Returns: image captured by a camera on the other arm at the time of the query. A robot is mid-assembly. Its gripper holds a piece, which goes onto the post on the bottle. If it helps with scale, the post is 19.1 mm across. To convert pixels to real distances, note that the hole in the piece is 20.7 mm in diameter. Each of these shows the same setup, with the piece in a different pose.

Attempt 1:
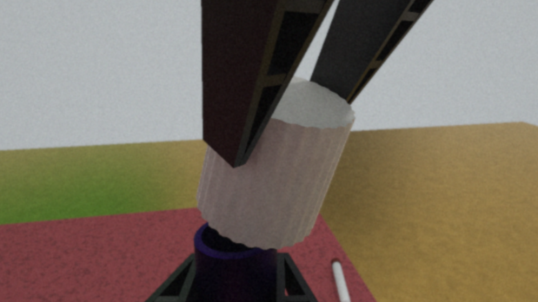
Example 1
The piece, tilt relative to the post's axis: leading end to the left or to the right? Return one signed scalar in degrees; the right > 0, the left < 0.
-14
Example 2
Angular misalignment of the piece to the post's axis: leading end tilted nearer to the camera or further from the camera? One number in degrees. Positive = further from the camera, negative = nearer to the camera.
12
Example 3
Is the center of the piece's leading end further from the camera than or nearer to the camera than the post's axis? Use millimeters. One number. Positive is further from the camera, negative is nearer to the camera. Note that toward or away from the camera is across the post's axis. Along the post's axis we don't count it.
-2.2
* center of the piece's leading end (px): [256, 204]
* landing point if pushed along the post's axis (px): [257, 237]

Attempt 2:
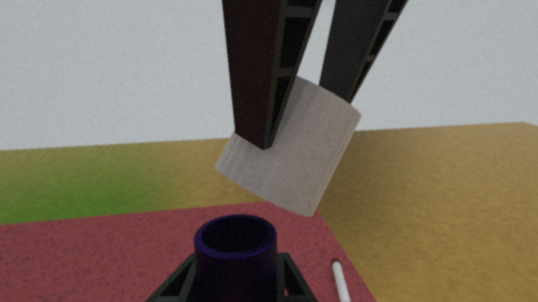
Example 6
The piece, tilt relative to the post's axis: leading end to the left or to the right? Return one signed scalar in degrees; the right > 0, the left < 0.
-29
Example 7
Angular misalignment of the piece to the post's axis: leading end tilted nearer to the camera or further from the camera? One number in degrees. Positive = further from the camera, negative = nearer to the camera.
-15
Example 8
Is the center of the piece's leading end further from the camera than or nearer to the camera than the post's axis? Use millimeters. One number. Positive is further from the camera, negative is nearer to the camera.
7.1
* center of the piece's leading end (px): [263, 190]
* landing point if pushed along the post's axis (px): [264, 216]

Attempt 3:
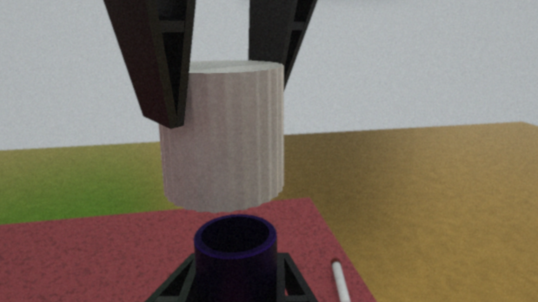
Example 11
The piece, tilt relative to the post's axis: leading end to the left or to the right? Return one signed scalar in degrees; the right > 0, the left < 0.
0
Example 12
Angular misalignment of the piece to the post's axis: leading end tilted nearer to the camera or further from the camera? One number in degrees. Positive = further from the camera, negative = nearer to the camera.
0
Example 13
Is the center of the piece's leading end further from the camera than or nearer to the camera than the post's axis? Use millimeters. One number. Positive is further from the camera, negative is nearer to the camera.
1.4
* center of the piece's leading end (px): [225, 184]
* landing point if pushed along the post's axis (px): [227, 230]

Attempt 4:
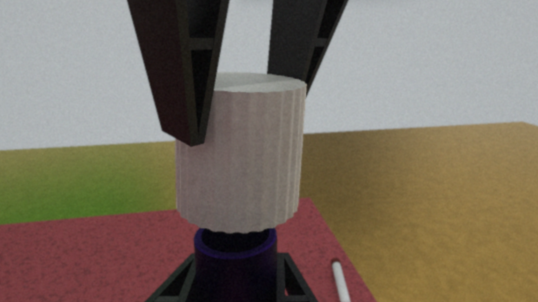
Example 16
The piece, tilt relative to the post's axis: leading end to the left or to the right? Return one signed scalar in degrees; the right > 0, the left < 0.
-3
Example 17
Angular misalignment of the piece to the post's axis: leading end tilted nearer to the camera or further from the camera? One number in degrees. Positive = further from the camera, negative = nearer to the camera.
1
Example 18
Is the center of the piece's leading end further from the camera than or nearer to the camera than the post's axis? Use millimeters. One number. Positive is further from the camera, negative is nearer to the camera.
-1.6
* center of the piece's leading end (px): [238, 201]
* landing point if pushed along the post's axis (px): [239, 236]

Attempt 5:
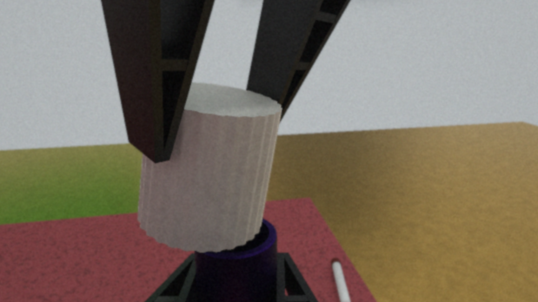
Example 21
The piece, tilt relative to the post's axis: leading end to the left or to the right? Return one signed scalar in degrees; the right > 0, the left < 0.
-10
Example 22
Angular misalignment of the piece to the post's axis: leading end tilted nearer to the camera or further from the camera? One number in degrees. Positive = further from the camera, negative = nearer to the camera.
3
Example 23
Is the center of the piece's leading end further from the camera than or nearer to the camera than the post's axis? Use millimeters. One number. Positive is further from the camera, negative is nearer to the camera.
-1.5
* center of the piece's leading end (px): [201, 215]
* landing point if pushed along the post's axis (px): [203, 239]

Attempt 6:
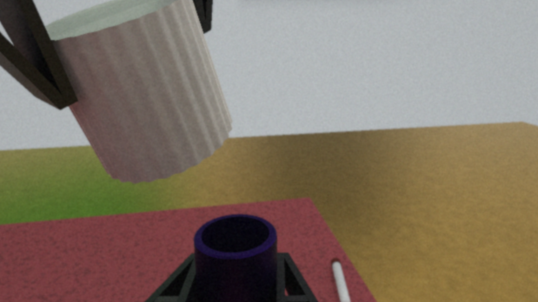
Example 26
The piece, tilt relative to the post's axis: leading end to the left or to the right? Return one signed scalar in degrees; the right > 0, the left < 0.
15
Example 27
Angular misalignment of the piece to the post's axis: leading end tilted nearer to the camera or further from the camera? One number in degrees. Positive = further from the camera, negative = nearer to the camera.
14
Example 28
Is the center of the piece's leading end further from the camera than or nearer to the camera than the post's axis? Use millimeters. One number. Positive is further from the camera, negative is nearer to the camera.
-1.5
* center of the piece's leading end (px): [170, 139]
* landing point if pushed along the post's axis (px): [177, 243]

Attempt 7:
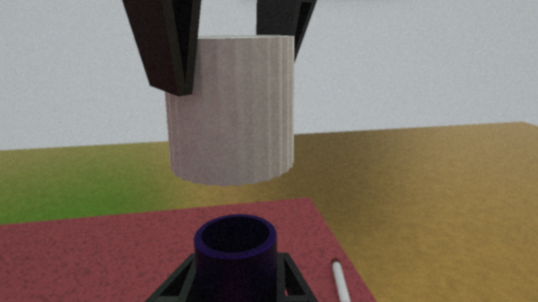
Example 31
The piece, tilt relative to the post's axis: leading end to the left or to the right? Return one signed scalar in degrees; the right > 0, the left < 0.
0
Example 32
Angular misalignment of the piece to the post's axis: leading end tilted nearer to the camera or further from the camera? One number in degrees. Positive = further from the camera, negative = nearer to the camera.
0
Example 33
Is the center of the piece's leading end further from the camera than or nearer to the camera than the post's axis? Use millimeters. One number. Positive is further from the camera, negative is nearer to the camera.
0.0
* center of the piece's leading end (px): [233, 161]
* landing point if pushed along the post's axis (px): [235, 233]

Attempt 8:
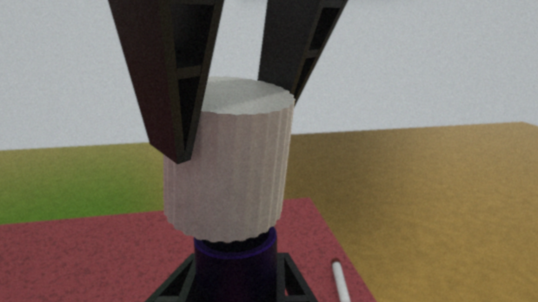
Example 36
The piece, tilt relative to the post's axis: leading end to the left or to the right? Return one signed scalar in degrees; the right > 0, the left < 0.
-5
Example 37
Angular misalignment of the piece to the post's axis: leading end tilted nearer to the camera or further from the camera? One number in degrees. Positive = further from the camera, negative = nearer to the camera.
7
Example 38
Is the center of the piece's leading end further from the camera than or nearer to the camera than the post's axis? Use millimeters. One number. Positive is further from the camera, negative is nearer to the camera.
1.5
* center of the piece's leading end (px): [224, 204]
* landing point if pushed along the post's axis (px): [225, 230]
